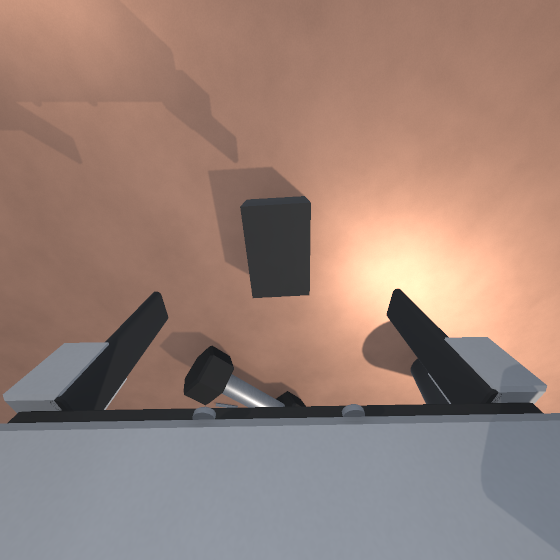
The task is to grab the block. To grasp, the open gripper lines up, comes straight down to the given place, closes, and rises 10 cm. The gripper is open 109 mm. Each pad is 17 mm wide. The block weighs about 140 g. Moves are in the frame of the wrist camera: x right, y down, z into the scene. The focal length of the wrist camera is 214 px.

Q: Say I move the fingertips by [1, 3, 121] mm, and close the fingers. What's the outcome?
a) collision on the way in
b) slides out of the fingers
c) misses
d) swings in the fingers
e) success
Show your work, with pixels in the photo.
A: Open fingertips: [227, 294] and [331, 293]
Their height above the table: 9 mm
Way in: clear.
Between the pads: nothing. They close 5 mm to the side of it.
Answer: c
